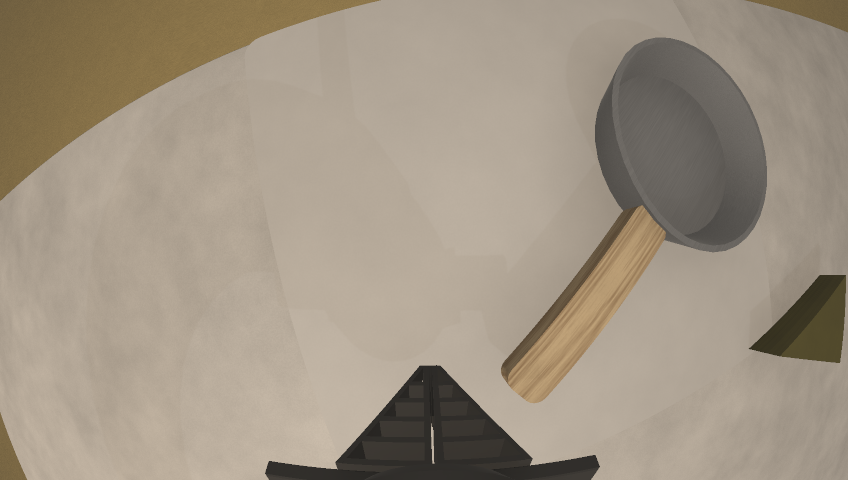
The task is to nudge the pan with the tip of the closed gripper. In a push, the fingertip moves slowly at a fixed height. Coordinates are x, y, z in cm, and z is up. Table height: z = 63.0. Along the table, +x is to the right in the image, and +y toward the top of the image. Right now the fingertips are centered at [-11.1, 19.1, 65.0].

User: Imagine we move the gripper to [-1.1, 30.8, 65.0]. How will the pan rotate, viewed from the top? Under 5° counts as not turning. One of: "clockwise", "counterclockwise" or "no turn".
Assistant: clockwise
